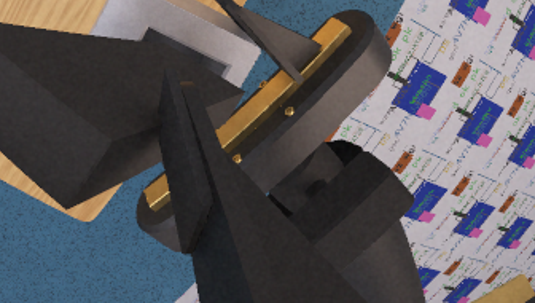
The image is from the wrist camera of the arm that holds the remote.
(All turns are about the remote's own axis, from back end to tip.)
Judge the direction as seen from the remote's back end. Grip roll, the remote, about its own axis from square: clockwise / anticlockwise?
Clockwise

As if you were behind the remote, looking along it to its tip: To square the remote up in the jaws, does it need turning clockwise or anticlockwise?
Anticlockwise

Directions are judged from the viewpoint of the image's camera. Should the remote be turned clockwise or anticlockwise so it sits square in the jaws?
Anticlockwise
